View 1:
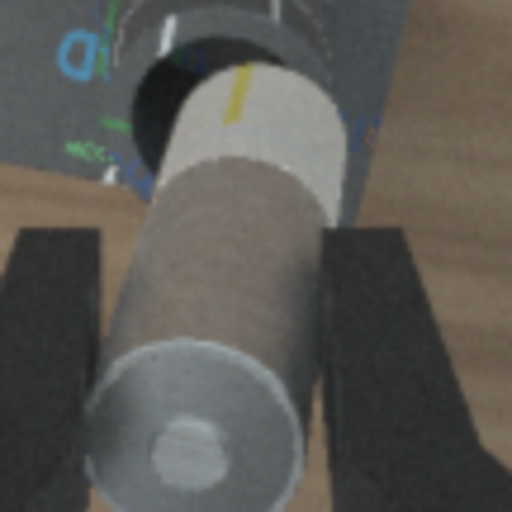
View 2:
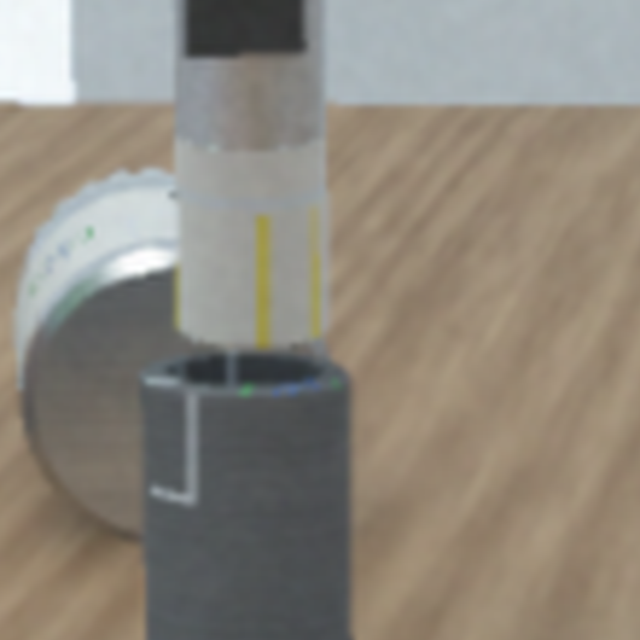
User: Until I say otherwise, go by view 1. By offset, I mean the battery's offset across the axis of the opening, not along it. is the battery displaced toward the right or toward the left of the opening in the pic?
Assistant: toward the right

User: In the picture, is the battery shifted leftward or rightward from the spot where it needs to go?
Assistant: It's shifted rightward.

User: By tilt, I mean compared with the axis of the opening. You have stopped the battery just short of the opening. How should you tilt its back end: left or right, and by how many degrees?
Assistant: Right, 6.1°

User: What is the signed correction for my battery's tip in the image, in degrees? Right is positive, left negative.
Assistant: -6.1°

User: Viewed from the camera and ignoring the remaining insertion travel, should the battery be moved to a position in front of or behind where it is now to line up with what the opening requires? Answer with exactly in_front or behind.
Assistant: in_front

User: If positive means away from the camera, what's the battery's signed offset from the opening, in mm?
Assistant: +0.9 mm

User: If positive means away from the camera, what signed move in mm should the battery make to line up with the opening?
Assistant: -0.9 mm
